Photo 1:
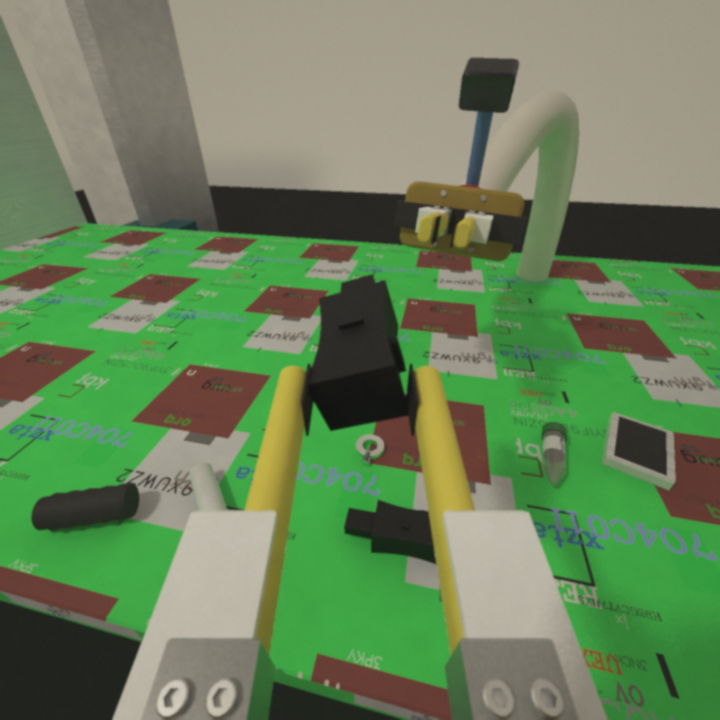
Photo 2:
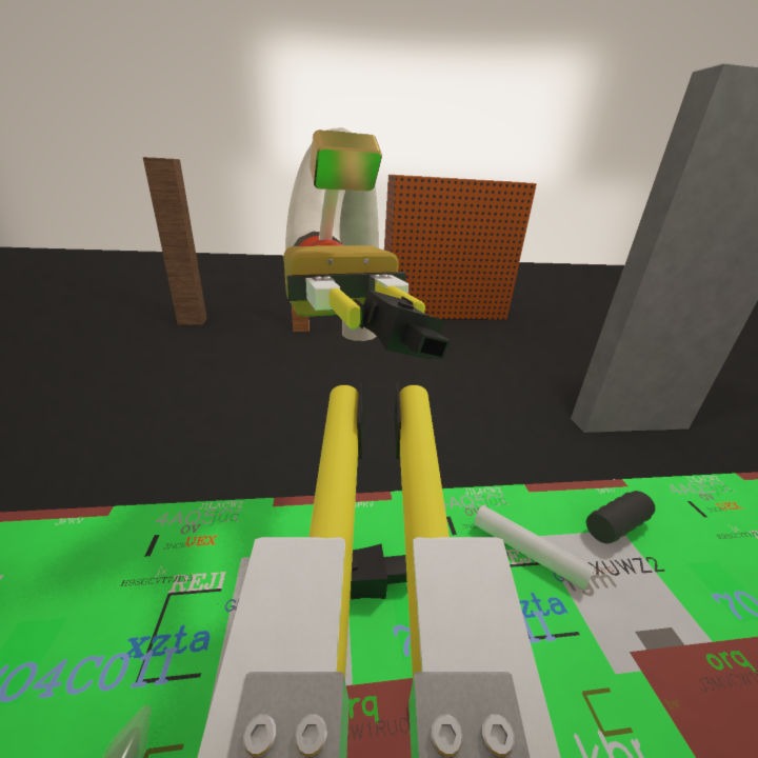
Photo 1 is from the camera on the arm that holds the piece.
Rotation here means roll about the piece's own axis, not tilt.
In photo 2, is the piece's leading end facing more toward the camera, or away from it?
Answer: toward
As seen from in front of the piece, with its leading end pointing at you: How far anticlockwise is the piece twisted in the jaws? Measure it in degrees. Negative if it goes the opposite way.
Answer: -17
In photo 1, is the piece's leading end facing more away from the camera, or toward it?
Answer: away
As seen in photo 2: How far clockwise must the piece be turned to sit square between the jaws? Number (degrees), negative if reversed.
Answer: -17
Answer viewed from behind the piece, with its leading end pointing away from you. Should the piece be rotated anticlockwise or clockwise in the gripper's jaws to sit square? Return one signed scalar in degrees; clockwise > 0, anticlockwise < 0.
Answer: 17
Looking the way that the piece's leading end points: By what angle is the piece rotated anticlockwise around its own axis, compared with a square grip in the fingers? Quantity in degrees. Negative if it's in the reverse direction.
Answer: 17
